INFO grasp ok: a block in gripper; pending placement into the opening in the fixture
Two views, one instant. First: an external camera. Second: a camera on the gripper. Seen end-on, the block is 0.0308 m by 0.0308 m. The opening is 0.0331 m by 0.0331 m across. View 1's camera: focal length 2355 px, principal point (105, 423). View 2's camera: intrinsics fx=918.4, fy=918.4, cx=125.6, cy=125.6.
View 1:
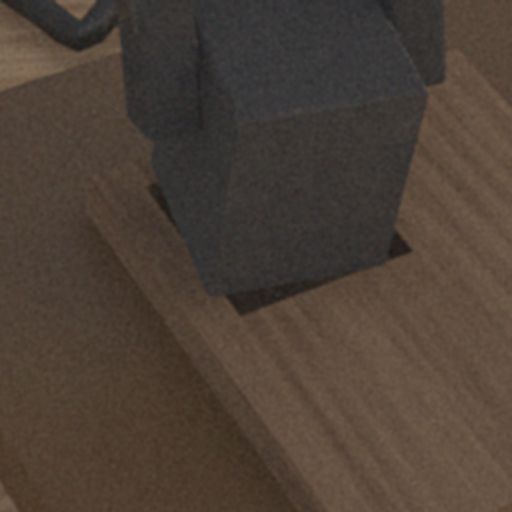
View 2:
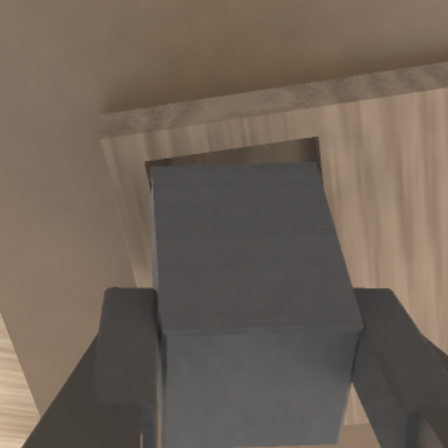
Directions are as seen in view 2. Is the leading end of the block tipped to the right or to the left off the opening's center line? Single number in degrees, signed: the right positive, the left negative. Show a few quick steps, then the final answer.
Leading end at (229, 222)
30 mm back along its center line: (248, 341)
If it were straight, that would be at (241, 335)
The difference has a component of 6.7 px to the right
At about 5.88 px/mm, that's 6.7 / 5.88 = 1.1 mm
Its tail end leans asin(1.1 / 30) = 2° that way, so its leading end points to the left
Final answer: -2

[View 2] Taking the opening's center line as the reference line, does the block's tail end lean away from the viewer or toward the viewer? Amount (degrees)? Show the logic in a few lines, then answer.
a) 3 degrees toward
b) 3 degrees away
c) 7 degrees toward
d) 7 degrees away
Leading end at (229, 222)
30 mm back along its center line: (248, 341)
If it were straight, that would be at (241, 335)
The difference has a component of 6.8 px away from the viewer
At about 4.08 px/mm, that's 6.8 / 4.08 = 1.7 mm
Its tail end leans asin(1.7 / 30) = 3° that way, so its leading end points toward the viewer
Final answer: b

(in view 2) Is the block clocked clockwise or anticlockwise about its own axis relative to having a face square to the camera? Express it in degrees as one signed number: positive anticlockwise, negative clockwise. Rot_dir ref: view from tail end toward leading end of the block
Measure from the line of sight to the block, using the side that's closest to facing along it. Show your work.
Across its leading end, its midline runs from (155, 224) to (303, 219)
Square to the camera, that would run from (156, 232) to (303, 210)
So it's rolled about 9° clockwise
Final answer: -9

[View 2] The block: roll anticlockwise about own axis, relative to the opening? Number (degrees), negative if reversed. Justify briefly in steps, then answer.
Across its leading end, its midline runs from (155, 224) to (303, 219)
Matched to the opening, that would run from (156, 233) to (303, 210)
So it's rolled about 10° clockwise
Final answer: -10

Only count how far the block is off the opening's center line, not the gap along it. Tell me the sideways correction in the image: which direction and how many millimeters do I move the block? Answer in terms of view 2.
Right, 2.5 mm

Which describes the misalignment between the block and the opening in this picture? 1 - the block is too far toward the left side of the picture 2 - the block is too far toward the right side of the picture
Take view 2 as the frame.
1

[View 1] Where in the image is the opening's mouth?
(277, 218)

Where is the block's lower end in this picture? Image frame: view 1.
(265, 216)

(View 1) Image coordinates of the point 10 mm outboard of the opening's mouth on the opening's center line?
(282, 175)

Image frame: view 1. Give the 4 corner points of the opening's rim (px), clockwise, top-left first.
(144, 186), (313, 127), (414, 251), (240, 316)

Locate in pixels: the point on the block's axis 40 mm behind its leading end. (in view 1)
(299, 39)

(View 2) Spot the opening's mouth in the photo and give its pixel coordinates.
(241, 215)

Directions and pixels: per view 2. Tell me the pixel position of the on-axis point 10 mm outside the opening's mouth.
(245, 249)

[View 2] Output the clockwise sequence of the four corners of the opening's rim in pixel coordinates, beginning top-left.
(143, 161), (318, 136), (331, 266), (172, 286)

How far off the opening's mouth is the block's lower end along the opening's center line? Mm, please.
1.5 mm

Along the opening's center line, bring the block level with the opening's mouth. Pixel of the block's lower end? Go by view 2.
(228, 216)

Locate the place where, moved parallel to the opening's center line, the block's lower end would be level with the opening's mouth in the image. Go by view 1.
(264, 222)

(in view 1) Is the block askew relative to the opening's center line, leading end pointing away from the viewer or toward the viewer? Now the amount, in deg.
Away, 2 degrees

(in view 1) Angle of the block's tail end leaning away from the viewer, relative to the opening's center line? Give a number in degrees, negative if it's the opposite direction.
-2
